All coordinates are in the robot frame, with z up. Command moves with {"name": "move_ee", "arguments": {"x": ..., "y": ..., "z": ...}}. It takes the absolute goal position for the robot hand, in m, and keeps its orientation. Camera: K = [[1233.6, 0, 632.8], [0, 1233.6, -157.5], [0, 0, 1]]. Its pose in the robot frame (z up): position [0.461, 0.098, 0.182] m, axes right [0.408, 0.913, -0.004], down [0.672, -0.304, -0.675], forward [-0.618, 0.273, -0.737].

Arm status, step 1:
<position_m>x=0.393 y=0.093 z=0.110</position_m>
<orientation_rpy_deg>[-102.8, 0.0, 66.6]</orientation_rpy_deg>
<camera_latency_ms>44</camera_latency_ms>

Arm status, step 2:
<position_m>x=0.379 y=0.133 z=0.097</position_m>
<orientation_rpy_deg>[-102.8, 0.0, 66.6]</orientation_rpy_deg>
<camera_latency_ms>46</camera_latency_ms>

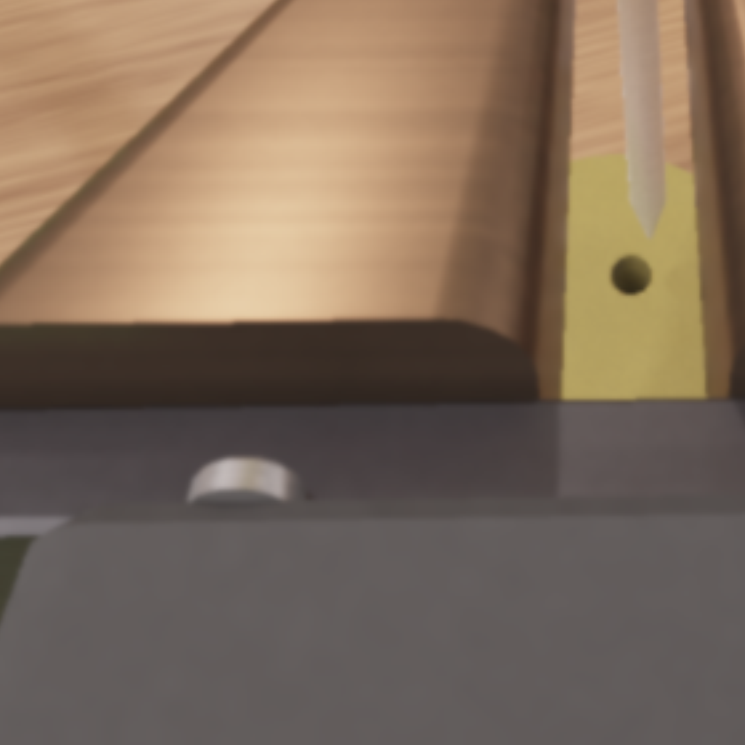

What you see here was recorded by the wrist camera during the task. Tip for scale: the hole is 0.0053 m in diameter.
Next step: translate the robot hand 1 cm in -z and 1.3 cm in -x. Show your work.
Now at x=0.379 y=0.133 z=0.097
Move by x=-0.013 y=0.000 z=-0.010
x: 0.379 - 0.013 = 0.366
y: 0.133 + 0.000 = 0.133
z: 0.097 - 0.010 = 0.087
So: {"name": "move_ee", "arguments": {"x": 0.366, "y": 0.133, "z": 0.087}}

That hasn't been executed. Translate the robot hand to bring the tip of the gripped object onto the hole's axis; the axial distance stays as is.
{"name": "move_ee", "arguments": {"x": 0.378, "y": 0.131, "z": 0.097}}
